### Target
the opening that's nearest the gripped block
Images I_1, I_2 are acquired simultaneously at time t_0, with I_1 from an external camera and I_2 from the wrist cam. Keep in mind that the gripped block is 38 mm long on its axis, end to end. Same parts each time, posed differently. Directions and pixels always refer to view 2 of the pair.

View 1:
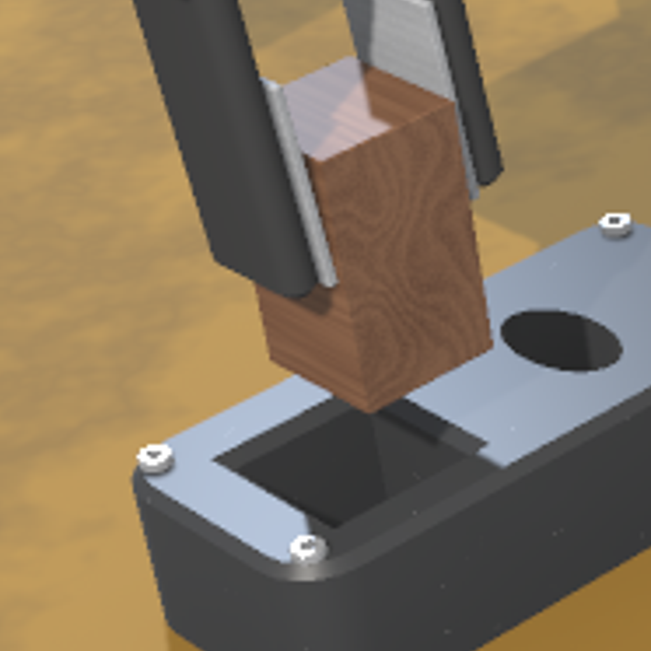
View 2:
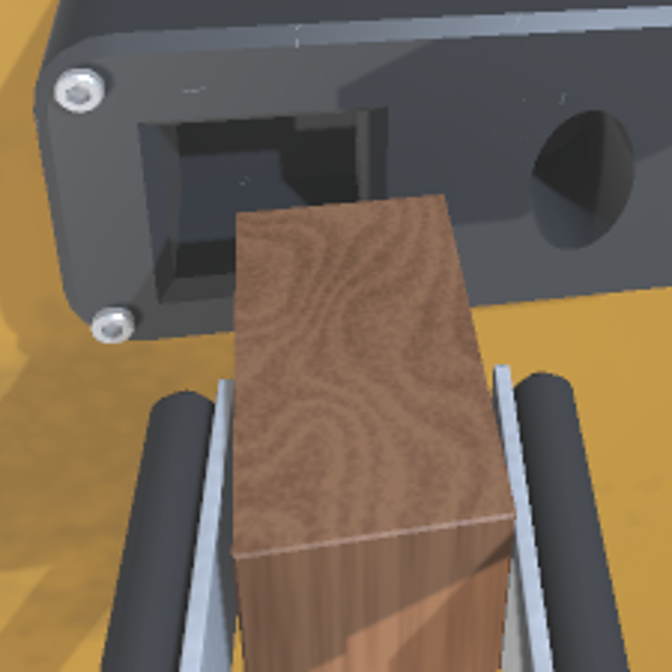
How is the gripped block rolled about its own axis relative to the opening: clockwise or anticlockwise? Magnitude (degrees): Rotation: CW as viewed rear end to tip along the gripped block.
Anticlockwise, 1 deg

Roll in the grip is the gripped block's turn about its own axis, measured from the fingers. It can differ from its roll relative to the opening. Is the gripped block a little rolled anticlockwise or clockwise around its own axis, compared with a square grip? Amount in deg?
0 deg

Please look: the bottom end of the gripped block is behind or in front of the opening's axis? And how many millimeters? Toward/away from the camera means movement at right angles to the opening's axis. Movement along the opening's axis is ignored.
Behind, 0.5 mm

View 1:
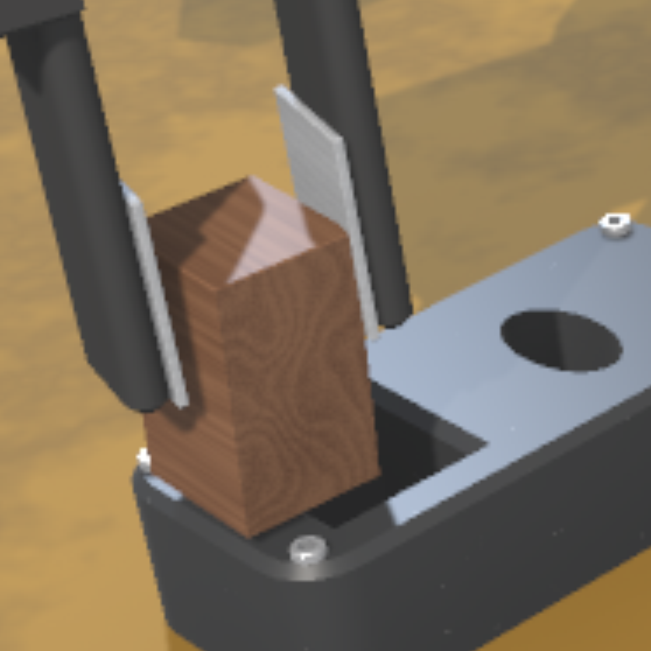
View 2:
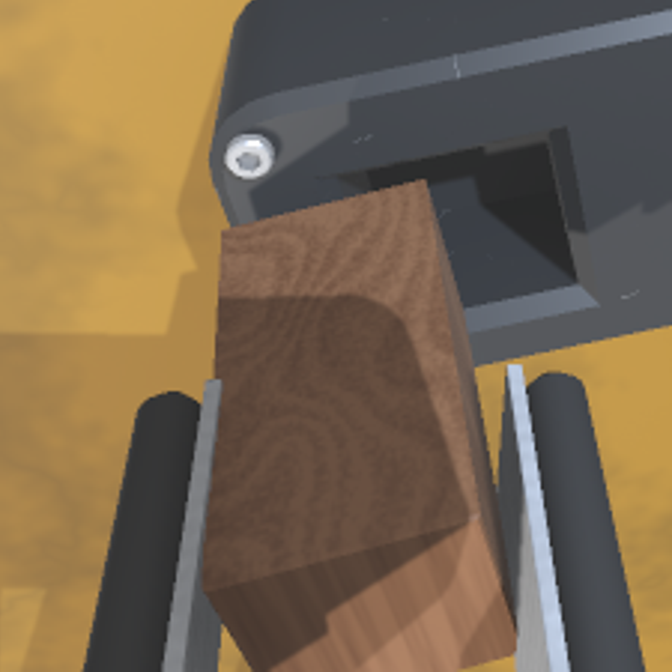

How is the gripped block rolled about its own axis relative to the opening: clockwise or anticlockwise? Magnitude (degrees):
0 deg

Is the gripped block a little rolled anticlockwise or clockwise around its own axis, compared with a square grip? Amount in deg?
Anticlockwise, 13 deg

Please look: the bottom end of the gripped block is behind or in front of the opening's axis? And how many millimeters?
Behind, 0.8 mm

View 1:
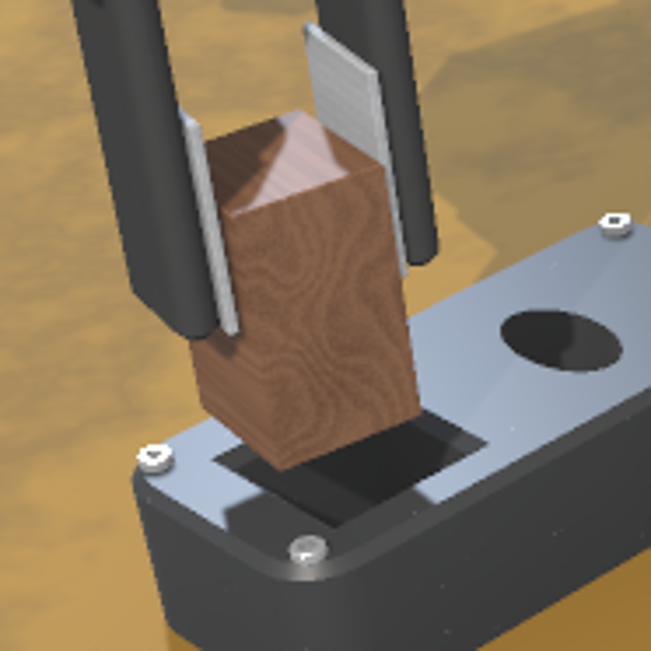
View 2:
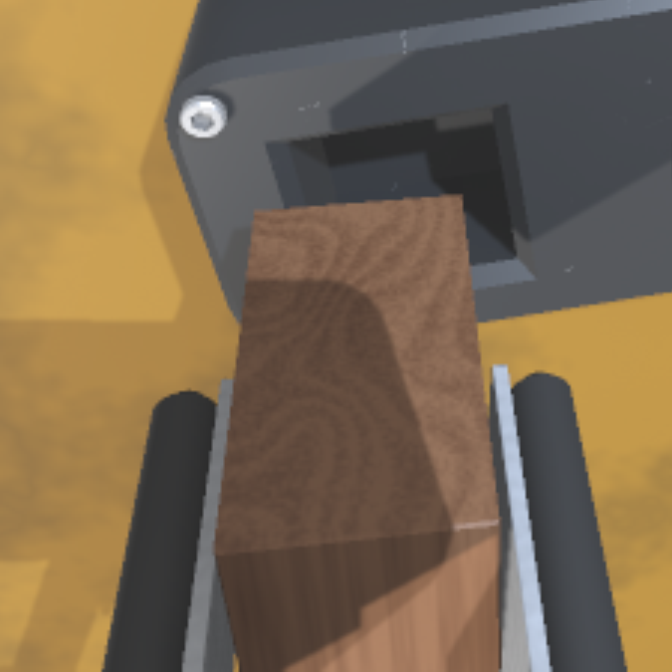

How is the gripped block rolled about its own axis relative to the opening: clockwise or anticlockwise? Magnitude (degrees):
Clockwise, 7 deg

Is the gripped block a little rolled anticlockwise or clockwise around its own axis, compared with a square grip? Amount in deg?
Anticlockwise, 4 deg

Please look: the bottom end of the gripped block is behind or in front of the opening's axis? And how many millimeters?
Behind, 1.0 mm
